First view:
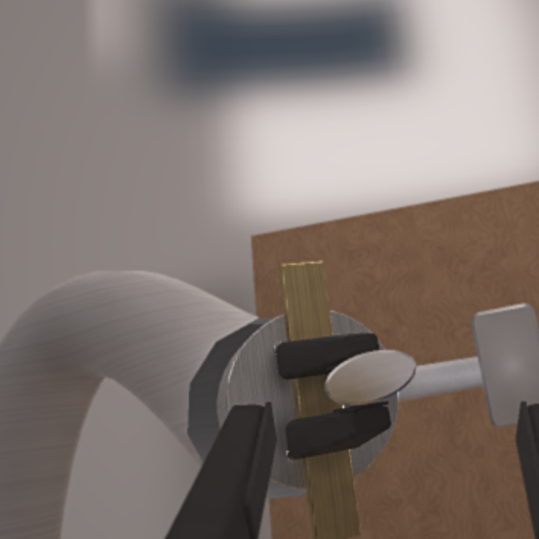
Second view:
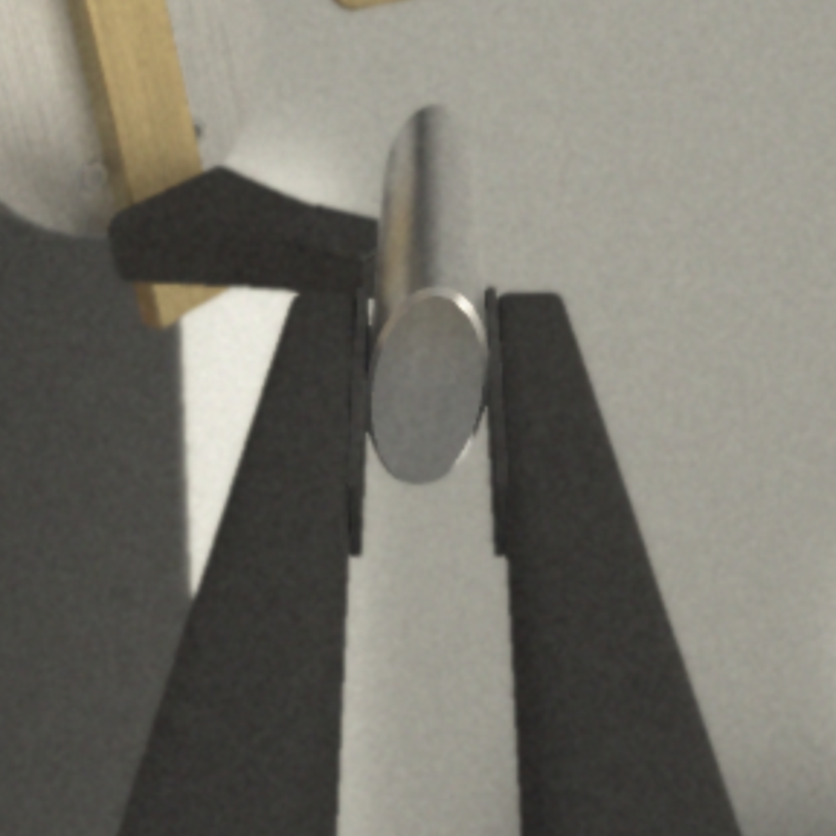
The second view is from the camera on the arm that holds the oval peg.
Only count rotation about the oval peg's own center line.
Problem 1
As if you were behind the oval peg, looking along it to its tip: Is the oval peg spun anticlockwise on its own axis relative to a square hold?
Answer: No

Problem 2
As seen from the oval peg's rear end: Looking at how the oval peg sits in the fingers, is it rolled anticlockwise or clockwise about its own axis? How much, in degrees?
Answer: 6.9 degrees clockwise

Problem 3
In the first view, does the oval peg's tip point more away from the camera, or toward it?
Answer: Toward

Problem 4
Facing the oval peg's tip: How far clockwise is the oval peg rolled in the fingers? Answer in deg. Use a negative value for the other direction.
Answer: -6.9

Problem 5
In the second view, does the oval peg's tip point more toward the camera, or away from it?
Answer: Away

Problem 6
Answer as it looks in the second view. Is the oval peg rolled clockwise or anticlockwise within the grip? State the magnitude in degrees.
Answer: 6.9 degrees clockwise
